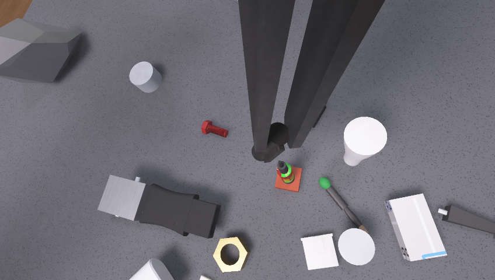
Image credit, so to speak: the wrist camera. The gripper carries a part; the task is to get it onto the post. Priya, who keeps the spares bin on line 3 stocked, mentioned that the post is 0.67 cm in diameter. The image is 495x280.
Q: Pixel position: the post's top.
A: (279, 161)
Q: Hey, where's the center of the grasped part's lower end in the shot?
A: (260, 152)
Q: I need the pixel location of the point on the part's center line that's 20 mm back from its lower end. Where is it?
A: (272, 140)
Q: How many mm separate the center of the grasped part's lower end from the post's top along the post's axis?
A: Can't tell exactly from nearly end-on: roughly 21 to 40 mm. A side view would help.
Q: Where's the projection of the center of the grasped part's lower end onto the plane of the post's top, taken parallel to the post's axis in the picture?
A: (268, 162)
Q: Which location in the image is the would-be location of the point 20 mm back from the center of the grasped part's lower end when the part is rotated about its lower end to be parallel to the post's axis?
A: (253, 141)
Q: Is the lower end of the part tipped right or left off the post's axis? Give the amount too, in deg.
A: 26° left
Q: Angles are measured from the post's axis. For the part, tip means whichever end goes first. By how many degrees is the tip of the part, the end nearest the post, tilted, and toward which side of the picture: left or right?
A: 26° to the left
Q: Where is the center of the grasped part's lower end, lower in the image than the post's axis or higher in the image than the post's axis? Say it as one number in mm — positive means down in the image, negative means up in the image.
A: 0.4
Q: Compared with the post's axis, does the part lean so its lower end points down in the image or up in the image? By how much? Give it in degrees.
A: 2° down
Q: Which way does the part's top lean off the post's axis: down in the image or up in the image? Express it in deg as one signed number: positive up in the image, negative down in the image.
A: 2
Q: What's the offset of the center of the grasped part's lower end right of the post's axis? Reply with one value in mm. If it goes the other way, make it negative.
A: -7.0
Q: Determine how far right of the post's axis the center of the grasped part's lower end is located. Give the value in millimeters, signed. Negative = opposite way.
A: -7.0
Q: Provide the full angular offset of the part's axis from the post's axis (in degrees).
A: 26
